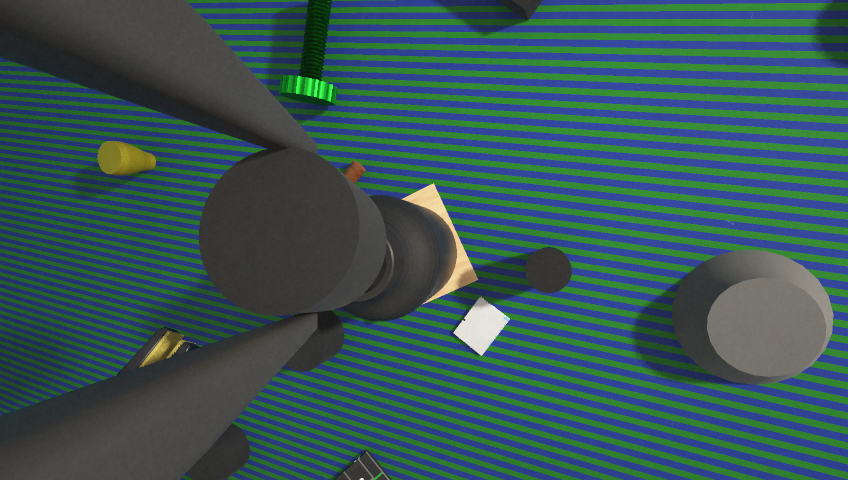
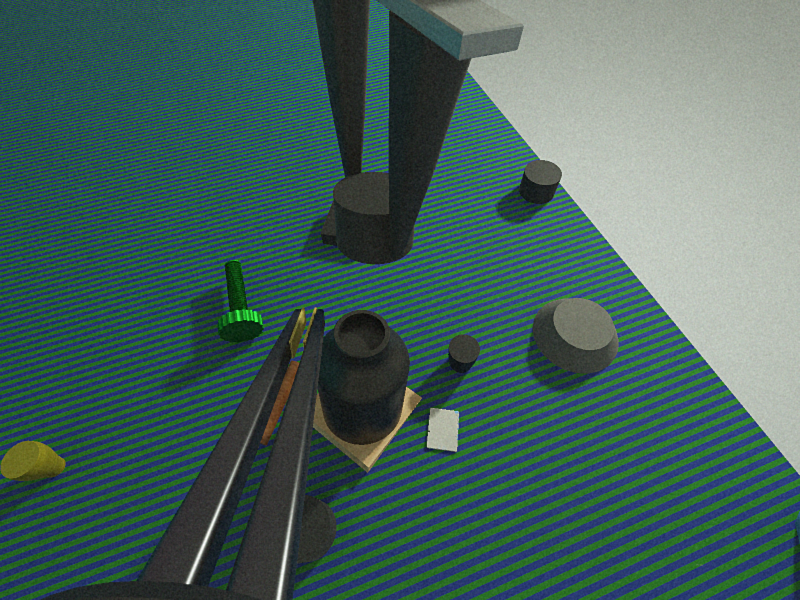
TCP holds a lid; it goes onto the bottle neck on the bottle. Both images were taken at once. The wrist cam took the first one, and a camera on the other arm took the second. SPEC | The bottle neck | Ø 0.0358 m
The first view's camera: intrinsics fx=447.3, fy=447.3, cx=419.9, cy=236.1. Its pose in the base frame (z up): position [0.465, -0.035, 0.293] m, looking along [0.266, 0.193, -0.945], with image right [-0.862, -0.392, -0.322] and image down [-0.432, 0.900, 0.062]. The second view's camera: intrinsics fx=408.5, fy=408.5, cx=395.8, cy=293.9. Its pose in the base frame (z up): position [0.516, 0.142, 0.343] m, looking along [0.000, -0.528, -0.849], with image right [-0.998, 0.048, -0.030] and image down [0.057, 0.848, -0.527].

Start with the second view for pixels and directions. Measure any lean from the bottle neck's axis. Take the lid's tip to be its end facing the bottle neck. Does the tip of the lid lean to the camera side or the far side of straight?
It leans to the camera side, by 8°.
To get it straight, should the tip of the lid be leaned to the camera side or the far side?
Lean it 8° to the far side.
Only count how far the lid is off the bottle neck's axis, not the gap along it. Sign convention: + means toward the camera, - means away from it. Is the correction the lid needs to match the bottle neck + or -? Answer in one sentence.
The correction is +.
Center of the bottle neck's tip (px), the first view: x=354, y=261
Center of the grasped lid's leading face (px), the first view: x=321, y=243
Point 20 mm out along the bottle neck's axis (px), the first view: x=338, y=264
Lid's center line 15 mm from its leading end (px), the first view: x=300, y=236
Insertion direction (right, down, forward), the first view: [0.19, 0.00, 0.98]
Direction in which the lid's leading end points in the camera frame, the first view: [0.15, 0.13, 0.98]
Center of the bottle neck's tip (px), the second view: x=361, y=332
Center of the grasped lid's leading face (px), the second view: x=375, y=240
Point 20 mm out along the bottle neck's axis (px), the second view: x=361, y=313
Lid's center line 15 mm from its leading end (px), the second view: x=375, y=215
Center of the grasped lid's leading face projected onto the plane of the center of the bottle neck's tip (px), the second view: x=373, y=314
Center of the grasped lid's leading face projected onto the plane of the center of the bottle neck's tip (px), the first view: x=382, y=241
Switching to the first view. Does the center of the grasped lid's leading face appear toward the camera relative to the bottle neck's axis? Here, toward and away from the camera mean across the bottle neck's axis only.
Yes
